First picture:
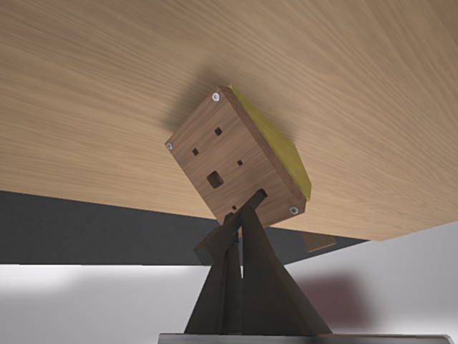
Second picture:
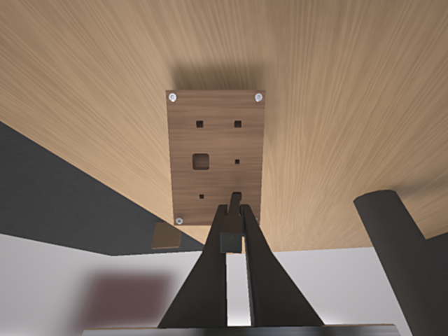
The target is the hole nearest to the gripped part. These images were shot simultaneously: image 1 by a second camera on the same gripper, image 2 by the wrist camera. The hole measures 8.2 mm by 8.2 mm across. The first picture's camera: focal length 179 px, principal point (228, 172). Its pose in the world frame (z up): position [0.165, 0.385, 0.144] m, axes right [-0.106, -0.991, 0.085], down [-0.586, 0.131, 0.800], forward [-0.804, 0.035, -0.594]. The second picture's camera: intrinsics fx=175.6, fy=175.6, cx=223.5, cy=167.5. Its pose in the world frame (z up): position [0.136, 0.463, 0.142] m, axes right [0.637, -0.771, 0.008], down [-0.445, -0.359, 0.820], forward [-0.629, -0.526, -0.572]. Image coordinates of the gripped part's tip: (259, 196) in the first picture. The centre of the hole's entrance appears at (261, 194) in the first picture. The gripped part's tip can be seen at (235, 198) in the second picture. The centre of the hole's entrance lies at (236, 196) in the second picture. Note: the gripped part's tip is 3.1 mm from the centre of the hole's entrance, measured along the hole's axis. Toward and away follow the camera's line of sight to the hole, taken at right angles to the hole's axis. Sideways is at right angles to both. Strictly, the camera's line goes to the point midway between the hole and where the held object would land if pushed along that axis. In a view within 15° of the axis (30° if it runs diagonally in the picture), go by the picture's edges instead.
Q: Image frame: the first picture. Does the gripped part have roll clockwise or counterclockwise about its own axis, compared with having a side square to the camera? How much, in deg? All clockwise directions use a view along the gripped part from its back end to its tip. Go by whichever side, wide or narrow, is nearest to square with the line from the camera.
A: Hard to tell from this view: somewhere between 32° clockwise and 2° clockwise. I'd look again from closer, or from another side.
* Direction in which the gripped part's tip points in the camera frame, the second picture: [0.10, -0.14, 0.99]
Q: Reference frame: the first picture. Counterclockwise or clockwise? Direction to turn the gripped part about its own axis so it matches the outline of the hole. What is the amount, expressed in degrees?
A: Unclear from this view: probably between 24° clockwise and 4° counterclockwise. A closer look or another angle would help.
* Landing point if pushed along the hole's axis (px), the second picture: (235, 196)
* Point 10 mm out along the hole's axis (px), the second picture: (237, 200)
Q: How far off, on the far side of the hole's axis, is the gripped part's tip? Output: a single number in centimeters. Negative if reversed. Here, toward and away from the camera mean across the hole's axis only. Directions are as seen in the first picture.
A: +0.1
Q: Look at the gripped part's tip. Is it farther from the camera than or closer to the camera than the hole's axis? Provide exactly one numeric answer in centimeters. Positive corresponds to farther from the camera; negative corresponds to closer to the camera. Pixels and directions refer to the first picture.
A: +0.1
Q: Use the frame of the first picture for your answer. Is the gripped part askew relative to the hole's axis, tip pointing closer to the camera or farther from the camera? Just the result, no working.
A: Closer
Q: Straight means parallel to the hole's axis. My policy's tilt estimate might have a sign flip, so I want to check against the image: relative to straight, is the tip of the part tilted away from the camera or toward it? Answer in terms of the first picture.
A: The tip is tilted toward the camera.
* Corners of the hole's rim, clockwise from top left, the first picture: (254, 192), (262, 187), (268, 196), (260, 200)
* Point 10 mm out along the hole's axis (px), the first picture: (257, 199)
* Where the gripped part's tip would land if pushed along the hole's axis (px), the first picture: (260, 195)
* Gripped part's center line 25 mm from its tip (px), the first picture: (244, 212)
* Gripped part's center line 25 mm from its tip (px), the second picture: (234, 209)
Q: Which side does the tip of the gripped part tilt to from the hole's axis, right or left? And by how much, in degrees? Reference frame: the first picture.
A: 5° right
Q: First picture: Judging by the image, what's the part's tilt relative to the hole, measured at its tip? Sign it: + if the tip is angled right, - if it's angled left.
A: 5°
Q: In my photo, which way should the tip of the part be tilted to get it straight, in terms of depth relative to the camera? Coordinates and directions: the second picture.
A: Toward the camera
